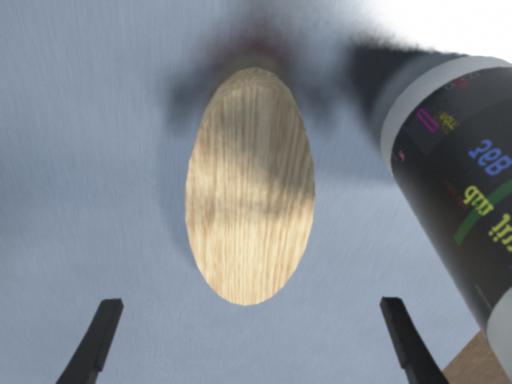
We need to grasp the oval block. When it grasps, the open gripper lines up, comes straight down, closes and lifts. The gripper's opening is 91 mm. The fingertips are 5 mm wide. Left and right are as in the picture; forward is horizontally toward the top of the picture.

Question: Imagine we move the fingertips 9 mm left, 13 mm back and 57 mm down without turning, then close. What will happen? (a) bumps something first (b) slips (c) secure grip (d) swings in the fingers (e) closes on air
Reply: c

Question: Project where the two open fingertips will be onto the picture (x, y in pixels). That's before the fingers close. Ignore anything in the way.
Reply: (144, 221) and (324, 220)

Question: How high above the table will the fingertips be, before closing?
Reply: 9 mm
